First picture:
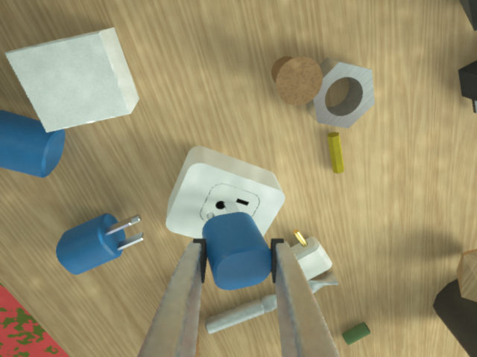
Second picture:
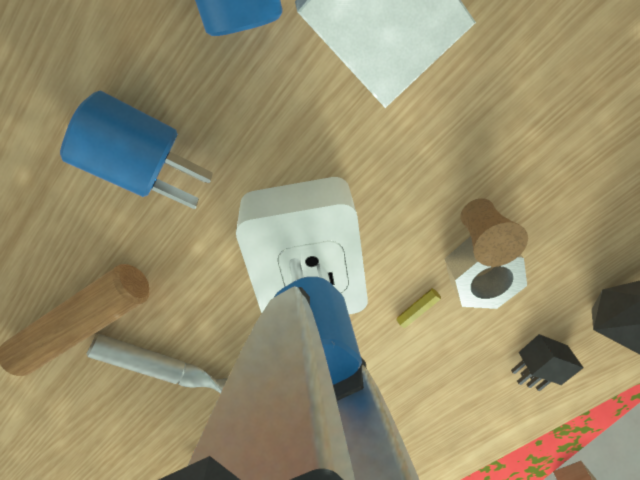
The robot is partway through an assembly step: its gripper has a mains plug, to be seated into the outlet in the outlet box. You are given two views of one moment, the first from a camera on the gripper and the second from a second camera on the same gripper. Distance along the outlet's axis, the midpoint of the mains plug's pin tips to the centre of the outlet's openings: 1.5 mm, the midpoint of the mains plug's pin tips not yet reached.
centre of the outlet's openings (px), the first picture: (229, 208)
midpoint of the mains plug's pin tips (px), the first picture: (220, 213)
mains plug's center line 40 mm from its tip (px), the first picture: (240, 259)
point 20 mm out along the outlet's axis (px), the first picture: (233, 229)
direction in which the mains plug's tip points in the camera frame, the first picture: [-0.28, -0.45, 0.85]
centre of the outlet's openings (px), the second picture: (314, 272)
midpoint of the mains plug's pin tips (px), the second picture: (302, 268)
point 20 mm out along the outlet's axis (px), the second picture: (317, 304)
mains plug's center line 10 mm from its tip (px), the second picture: (306, 286)
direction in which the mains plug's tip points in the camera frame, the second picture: [-0.17, -0.66, 0.73]
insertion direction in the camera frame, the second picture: [-0.08, -0.57, 0.82]
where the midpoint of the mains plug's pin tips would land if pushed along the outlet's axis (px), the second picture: (302, 266)
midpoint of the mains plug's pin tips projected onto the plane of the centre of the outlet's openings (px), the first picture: (220, 212)
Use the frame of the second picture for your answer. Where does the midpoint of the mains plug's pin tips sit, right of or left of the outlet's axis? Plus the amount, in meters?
left, 0.0048 m
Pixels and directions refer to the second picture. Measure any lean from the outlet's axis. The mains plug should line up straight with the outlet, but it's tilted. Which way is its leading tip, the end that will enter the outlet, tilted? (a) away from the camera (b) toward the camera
b
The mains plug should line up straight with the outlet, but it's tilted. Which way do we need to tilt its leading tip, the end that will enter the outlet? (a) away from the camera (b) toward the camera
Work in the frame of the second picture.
a
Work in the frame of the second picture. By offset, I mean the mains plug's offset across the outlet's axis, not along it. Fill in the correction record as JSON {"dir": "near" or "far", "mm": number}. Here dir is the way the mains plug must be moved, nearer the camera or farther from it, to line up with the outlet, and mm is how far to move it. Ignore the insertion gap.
{"dir": "far", "mm": 3.7}
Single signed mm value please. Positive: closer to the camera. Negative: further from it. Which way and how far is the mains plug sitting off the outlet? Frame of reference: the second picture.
3.7
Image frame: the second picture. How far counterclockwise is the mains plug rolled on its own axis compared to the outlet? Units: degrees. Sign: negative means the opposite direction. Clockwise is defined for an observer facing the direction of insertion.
+25
